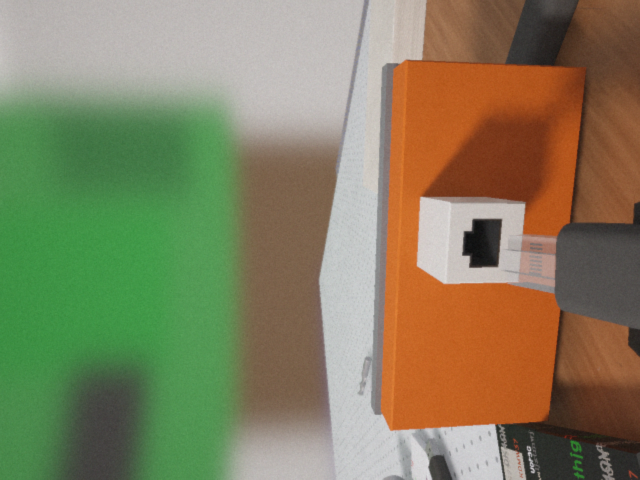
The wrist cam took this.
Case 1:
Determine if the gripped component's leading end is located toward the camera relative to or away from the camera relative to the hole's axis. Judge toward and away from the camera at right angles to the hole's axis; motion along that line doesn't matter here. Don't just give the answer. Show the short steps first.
Tip at (517, 258), hole at (485, 243)
Gap along the axis ≈ 13.6 mm
Pushed straight in, it lands at (488, 248)
Its miss has a component of 5.1 px away from the camera
Scale that way ≈ 3.41 px/mm
Offset = 5.1 / 3.41 = 1.5 mm
So: away
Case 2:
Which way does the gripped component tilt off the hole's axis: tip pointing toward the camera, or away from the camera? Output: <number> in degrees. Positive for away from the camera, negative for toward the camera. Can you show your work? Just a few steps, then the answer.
Tip at (517, 258)
20 mm back along its center line: (598, 269)
If it were straight, that would be at (576, 280)
The difference has a component of 18.7 px away from the camera
At about 4.53 px/mm, that's 18.7 / 4.53 = 4.1 mm
Its rear end leans asin(4.1 / 20) = 12° that way, so its tip points toward the camera
So: -12
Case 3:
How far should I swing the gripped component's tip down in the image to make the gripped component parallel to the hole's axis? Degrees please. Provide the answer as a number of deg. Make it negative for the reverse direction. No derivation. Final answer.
-10
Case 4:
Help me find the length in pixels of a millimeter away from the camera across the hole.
3.4
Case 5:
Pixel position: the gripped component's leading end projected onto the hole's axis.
(513, 253)
